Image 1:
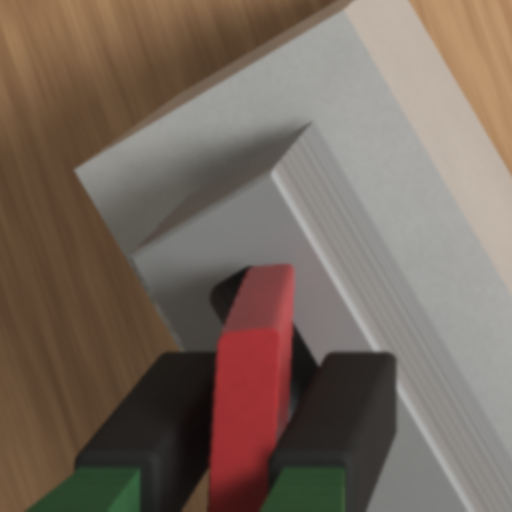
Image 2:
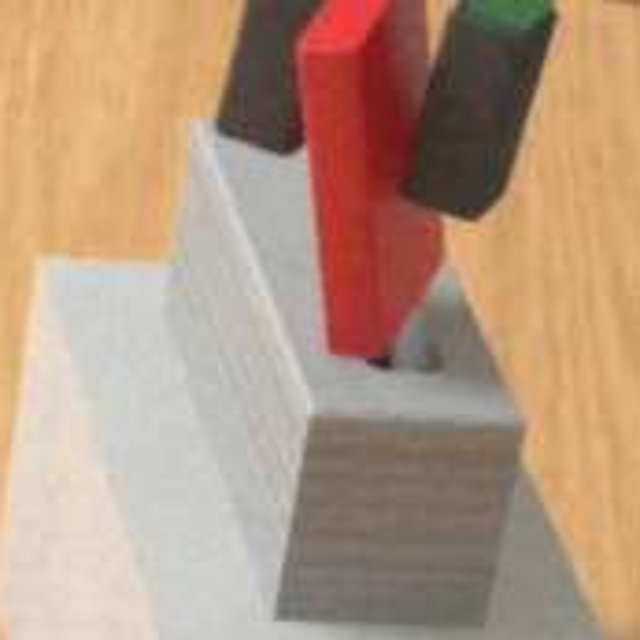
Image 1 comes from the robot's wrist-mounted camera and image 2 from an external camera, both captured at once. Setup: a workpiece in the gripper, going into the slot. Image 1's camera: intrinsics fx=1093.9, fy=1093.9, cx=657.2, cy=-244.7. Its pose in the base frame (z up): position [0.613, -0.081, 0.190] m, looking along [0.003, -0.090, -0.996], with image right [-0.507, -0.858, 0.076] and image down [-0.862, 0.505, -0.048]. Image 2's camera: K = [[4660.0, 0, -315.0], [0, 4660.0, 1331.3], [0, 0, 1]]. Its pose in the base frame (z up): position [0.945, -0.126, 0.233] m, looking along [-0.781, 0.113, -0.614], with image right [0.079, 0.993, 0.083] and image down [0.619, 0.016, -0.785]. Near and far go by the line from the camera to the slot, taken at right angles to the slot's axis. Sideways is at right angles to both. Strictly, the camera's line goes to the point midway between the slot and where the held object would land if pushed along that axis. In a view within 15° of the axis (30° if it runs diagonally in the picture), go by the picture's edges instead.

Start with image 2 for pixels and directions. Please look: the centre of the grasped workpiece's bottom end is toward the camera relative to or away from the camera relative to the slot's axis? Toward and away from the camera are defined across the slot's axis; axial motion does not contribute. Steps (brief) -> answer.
Image 2: tip at (386, 304), slot at (386, 323)
Image 1: tip at (266, 346), slot at (271, 345)
Let g be the gap along the axis, d the offset away from image 2's camera, and s the offset to the right in image 2
s ≈ -0.3 mm
In image 2 it looks 1.6 mm out along the axis: 0.91 g + 0.42 d = 1.6
In image 1 it looks -0.4 mm across the axis (right is positive): 0.69 d - 0.72 s = -0.4
Solving: g = 2.2 mm, d = -0.9 mm
=> Toward

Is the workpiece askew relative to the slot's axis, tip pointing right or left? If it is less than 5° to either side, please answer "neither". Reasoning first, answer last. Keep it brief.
Tip at (386, 304)
20 mm back along its center line: (369, 98)
If it were straight, that would be at (428, 86)
The difference has a component of 55.9 px left
At about 11.94 px/mm, that's 55.9 / 11.94 = 4.7 mm
Its rear end leans asin(4.7 / 20) = 14° that way, so its tip points right
=> Right

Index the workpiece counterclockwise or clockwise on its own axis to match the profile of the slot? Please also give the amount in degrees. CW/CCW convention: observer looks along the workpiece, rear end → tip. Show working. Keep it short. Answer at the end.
Across its tip, its midline runs from (357, 302) to (416, 307)
Matched to the slot, that would run from (356, 311) to (417, 298)
So it's rolled about 31° clockwise
=> Counterclockwise, 31°

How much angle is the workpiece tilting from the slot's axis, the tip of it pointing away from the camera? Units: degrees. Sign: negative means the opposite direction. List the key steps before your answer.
If it were straight, the workpiece would be seen about 66° from end-on
It's seen about 59° from end-on
Its rear end leans 66 - 59 = 7° toward the camera, so its tip points away from the camera
=> +7
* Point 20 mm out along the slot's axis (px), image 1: (214, 446)
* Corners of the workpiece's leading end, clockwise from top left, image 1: (245, 266), (295, 262), (287, 428), (236, 434)
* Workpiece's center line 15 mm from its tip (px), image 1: (256, 386)
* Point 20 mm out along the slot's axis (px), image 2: (427, 106)
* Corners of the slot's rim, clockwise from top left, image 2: (328, 274), (403, 277), (446, 374), (368, 370)
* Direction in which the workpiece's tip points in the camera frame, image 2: [0.18, 0.72, 0.67]
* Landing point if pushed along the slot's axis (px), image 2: (382, 327)
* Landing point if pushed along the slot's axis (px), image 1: (271, 337)

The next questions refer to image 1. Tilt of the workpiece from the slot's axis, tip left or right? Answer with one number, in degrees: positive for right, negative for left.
-4

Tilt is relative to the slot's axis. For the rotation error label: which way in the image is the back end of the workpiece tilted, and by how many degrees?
Right, 4°

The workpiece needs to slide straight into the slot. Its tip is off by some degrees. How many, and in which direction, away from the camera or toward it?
15 degrees, away from the camera.

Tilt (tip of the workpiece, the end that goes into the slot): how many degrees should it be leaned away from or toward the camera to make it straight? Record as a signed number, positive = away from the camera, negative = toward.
-15°
